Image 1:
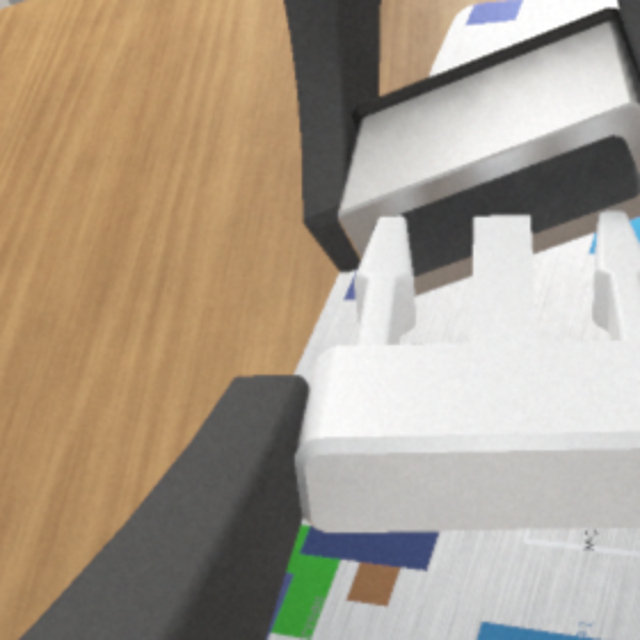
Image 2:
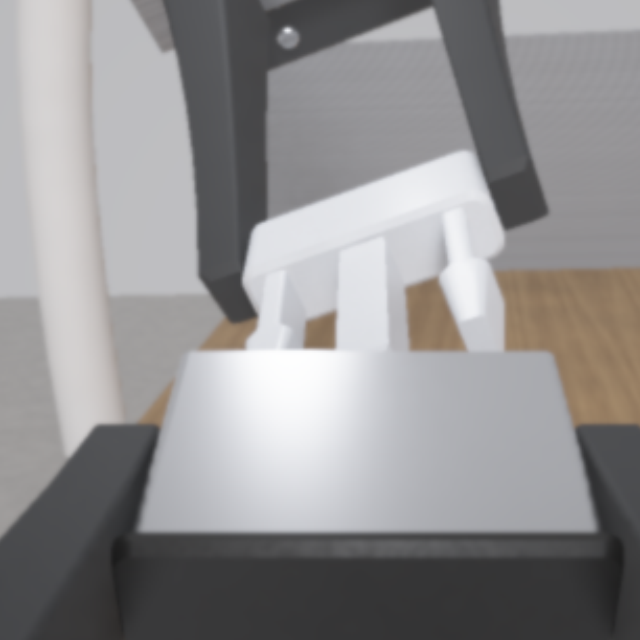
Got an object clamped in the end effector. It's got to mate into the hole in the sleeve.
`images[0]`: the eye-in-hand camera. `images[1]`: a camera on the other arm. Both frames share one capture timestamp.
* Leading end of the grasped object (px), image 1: x=502, y=243
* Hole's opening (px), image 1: x=505, y=210
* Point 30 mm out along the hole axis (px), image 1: x=508, y=356
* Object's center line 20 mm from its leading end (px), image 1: x=504, y=341
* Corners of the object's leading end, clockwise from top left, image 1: x=377, y=216, x=626, y=211, x=624, y=269, x=382, y=274
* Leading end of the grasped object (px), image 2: x=374, y=380
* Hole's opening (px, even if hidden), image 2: x=367, y=407
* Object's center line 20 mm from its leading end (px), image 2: x=372, y=291
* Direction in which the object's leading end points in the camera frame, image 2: [0.01, 0.50, -0.87]
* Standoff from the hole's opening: 6.2 mm
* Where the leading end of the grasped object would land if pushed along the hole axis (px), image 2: x=374, y=413
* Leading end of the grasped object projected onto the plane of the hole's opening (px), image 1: x=502, y=217

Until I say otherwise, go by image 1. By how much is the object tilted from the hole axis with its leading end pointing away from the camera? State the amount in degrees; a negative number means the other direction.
0

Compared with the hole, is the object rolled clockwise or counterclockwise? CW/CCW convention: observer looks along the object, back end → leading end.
Clockwise

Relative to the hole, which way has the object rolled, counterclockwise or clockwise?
Clockwise

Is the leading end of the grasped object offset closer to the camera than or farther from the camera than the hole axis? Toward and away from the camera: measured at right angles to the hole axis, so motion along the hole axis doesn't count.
Farther

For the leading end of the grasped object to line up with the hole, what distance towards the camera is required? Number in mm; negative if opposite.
1.0

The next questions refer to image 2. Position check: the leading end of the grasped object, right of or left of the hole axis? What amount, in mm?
0.8 mm right

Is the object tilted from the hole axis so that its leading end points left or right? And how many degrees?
0°
